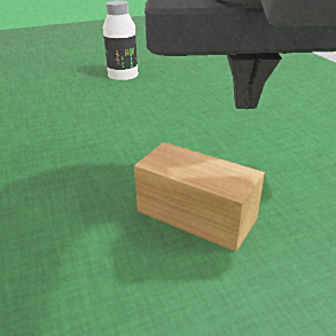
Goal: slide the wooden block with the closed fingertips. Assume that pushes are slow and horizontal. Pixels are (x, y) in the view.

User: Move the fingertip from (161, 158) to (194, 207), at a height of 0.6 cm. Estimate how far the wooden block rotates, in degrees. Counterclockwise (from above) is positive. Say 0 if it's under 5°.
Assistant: 31
